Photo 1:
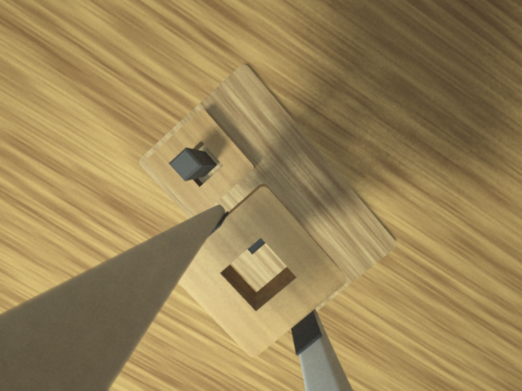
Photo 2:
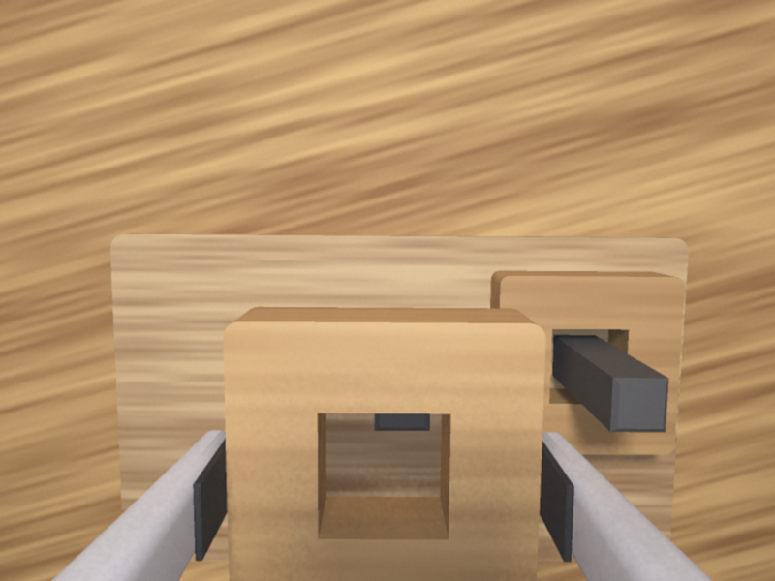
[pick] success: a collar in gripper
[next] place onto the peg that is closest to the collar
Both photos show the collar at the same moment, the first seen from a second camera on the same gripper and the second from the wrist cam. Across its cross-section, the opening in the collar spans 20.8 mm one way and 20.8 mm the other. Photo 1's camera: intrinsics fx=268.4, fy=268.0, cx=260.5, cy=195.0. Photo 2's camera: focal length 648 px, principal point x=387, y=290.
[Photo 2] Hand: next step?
Move the collar 0.0041 m right. Then guide it straight on.
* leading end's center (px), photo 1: x=258, y=260
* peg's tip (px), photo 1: x=253, y=239
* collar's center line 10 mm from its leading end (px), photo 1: x=258, y=269
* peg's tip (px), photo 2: x=402, y=405
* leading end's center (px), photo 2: x=383, y=441
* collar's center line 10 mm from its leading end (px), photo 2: x=383, y=463
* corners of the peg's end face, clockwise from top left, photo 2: x=380, y=383, x=425, y=383, x=425, y=427, x=379, y=427
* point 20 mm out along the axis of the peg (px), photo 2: x=405, y=437
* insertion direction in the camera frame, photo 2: [-0.01, -0.12, 0.99]
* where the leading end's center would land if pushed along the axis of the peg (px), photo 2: x=383, y=405
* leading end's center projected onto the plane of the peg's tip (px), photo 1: x=258, y=245
